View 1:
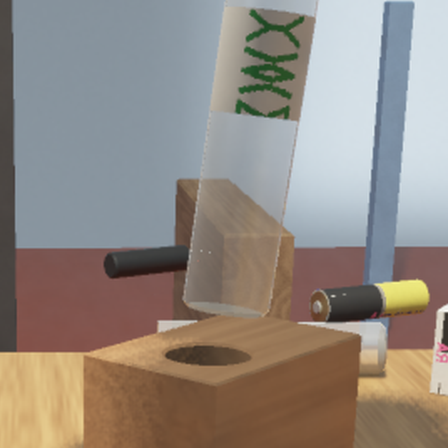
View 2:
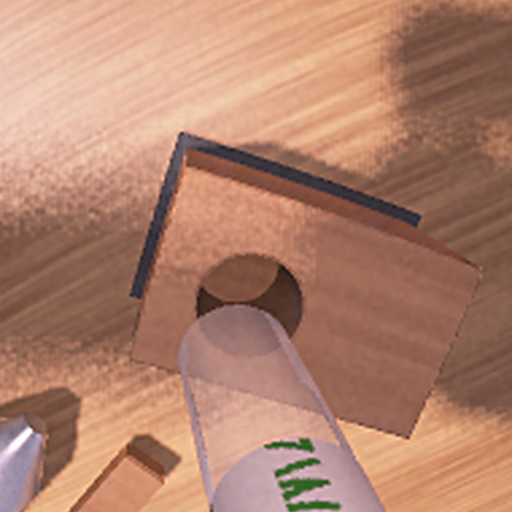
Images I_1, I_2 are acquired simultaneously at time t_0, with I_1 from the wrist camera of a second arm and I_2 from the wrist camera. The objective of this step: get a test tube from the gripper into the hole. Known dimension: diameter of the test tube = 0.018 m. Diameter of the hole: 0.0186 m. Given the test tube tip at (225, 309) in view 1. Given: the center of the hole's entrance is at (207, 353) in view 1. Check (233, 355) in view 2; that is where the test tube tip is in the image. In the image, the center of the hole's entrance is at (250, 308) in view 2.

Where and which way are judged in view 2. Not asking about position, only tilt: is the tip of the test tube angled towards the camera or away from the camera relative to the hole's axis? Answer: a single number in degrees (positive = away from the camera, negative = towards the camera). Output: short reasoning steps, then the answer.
If it were straight, the test tube would be seen about 21° from end-on
It's seen about 27° from end-on
Its rear end leans 27 - 21 = 6° away from the camera, so its tip points towards the camera
Final answer: -6
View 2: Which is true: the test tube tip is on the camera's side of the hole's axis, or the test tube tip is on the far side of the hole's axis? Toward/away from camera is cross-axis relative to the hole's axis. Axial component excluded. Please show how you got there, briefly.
View 2: tip at (233, 355), hole at (250, 308)
View 1: tip at (225, 309), hole at (207, 353)
Let g be the gap along the axis, d the offset away from view 2's camera, and s the offset to the right in view 2
s ≈ -4.3 mm
In view 2 it looks 6.5 mm out along the axis: 0.3 g + 0.95 d + 0.06 s = 6.5
In view 1 it looks 9.2 mm out along the axis: 0.97 g - 0.02 d + 0.25 s = 9.2
Solving: g = 10.7 mm, d = 3.7 mm
Final answer: Far side
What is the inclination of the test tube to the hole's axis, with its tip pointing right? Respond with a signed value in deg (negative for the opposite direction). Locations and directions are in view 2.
-5
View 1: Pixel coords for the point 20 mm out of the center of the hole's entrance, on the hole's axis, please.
(211, 260)
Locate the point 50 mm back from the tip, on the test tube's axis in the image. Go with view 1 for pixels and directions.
(262, 60)
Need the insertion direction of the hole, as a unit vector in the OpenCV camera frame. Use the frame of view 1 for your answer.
[0.00, 0.95, 0.32]
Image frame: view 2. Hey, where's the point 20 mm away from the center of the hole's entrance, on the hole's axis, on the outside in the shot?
(261, 348)
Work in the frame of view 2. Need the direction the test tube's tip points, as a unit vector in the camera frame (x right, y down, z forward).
[-0.14, -0.49, 0.86]
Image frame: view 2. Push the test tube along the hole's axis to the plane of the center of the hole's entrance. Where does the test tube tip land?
(230, 333)
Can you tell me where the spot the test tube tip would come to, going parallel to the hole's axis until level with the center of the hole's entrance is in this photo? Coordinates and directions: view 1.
(223, 359)
